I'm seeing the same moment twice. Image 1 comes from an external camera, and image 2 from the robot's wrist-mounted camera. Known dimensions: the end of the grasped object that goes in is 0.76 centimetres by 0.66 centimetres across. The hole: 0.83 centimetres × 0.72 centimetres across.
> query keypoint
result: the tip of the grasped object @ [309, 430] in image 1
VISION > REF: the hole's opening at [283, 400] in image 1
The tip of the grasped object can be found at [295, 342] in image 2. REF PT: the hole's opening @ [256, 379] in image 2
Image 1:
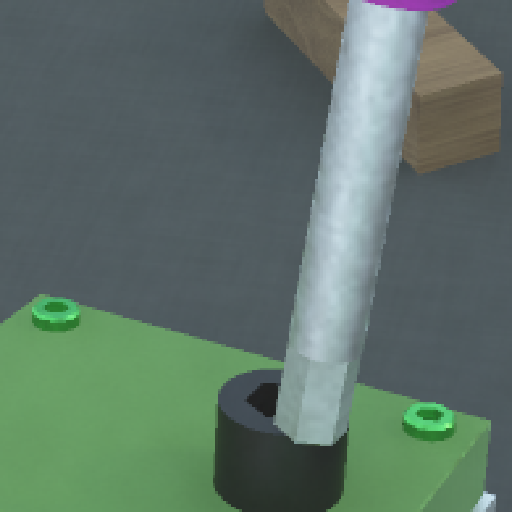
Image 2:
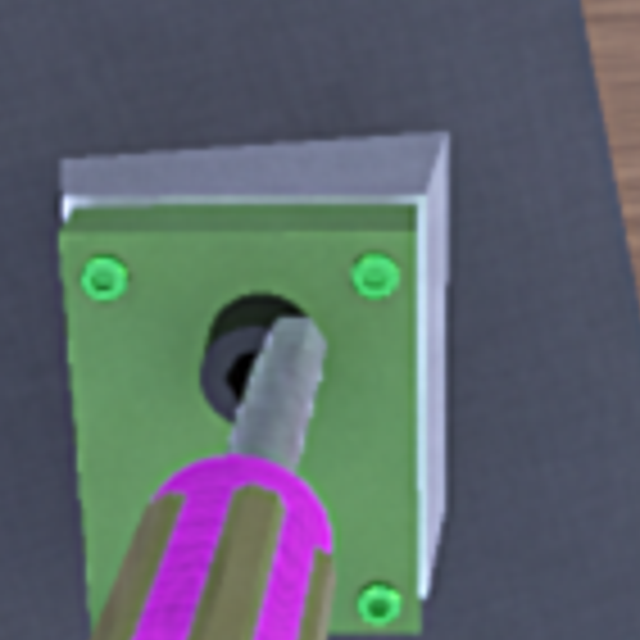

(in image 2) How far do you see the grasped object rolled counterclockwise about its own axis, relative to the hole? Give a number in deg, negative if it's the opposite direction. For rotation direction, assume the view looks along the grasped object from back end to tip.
0
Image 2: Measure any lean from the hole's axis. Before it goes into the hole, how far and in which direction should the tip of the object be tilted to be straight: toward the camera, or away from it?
4° toward the camera
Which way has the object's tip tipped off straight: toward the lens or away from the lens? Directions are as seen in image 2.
Away from the lens, by 4°.
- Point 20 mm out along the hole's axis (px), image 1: [295, 229]
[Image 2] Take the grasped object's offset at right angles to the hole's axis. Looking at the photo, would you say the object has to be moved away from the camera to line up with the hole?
Yes
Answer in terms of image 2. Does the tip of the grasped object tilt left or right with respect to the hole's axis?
Right
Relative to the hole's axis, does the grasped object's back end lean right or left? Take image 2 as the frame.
Left
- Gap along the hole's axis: 0 mm
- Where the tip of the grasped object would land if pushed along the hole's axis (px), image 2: [296, 340]
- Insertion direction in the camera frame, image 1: [-0.04, 0.93, 0.37]
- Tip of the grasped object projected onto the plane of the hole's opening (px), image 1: [309, 434]
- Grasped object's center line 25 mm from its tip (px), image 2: [271, 426]
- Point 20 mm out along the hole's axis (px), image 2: [244, 461]
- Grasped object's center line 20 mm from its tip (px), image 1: [342, 256]
